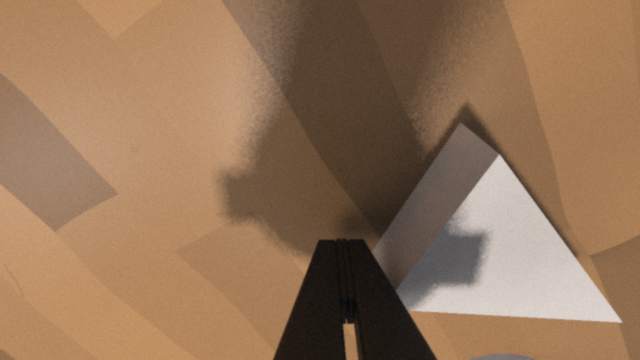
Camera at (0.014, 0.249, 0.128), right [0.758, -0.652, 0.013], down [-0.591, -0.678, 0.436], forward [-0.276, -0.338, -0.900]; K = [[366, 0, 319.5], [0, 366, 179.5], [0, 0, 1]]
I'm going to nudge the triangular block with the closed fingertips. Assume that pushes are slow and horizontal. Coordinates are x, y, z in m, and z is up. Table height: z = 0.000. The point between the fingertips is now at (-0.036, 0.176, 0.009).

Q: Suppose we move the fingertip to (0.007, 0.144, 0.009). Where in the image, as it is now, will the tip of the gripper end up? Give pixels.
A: (475, 241)

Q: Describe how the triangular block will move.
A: It slides, and turns counterclockwise by about 35° (seen from above).

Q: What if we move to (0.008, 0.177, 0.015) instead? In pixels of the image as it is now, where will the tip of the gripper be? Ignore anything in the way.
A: (434, 190)

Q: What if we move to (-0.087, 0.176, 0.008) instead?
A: (251, 309)

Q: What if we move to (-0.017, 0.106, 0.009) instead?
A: (471, 322)

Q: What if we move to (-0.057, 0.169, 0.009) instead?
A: (312, 286)
